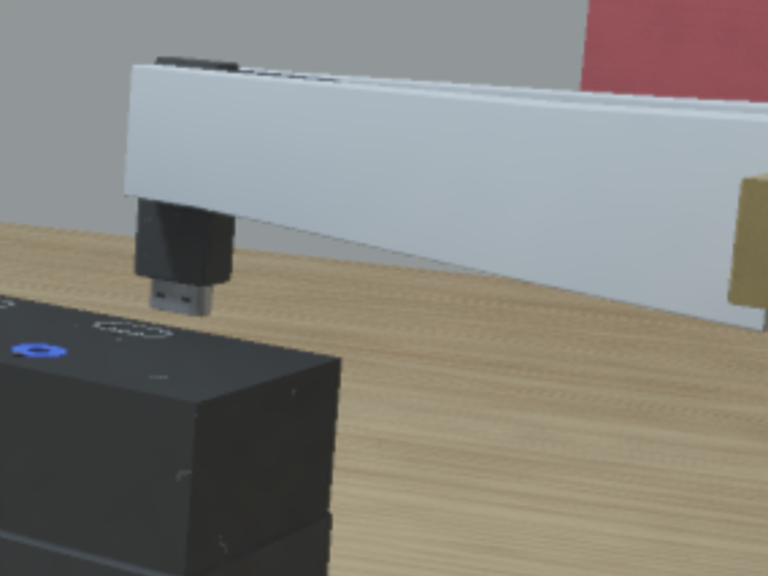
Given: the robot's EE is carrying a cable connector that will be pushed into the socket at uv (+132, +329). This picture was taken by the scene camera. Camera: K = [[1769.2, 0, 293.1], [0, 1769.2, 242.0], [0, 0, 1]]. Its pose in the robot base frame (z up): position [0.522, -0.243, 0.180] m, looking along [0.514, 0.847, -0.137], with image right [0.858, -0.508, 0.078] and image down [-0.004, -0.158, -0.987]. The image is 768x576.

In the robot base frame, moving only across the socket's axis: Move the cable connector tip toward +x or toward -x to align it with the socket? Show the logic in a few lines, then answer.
Move to the right ≈ -8.4 mm, along [0.89, -0.45, 0.00]
Move further from the camera ≈ -13.9 mm, along [0.45, 0.89, 0.00]
x: -8.4 × 0.89 + -13.9 × 0.45 = -13.7 mm
So: -x
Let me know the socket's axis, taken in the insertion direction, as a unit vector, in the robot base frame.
[0.00, 0.00, -1.00]
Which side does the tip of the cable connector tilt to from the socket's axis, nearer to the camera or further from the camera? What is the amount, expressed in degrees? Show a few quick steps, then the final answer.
If it were straight, the cable connector would be seen about 80° from end-on
It's seen about 80° from end-on
Its back end leans 80 - 80 = 0°
So: 0°
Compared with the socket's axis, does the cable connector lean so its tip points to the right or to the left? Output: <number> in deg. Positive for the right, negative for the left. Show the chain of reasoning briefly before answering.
Tip at (179, 311)
30 mm back along its center line: (191, 152)
If it were straight, that would be at (191, 152)
The difference has a component of 0.0 px to the right
At about 5.41 px/mm, that's 0.0 / 5.41 = 0.0 mm
Its back end leans asin(0.0 / 30) = 0° that way
So: 0
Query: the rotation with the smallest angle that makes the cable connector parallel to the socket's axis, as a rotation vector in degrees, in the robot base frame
[0, 0, 0]
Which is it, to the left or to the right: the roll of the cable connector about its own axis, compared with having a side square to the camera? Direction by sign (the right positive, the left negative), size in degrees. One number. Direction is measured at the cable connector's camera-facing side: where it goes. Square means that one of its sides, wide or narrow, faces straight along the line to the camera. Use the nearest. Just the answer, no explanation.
-32
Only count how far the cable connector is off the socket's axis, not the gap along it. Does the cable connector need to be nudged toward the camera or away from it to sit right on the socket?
Toward it
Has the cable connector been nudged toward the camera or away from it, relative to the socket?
Away from it
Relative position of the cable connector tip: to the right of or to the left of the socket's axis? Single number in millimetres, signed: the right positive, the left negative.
8.4
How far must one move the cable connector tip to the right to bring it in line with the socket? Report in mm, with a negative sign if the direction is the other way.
-8.4
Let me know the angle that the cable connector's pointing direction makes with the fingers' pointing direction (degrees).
90°
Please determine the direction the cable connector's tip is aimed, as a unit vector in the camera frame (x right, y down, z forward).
[-0.08, 0.99, 0.14]
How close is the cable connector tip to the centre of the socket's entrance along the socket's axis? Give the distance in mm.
1.3 mm
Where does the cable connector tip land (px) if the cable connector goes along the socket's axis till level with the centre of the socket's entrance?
(179, 318)
